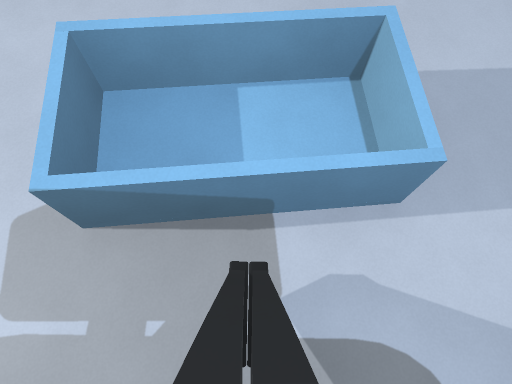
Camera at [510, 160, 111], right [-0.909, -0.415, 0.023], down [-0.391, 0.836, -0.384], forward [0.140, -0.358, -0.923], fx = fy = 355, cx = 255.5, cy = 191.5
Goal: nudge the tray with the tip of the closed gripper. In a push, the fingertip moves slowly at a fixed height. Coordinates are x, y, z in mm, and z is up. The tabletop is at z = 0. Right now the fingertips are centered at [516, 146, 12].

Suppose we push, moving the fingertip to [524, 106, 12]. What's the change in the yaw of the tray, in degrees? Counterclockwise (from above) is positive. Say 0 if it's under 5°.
16

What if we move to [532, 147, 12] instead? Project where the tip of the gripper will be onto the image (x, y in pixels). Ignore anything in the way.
[196, 260]
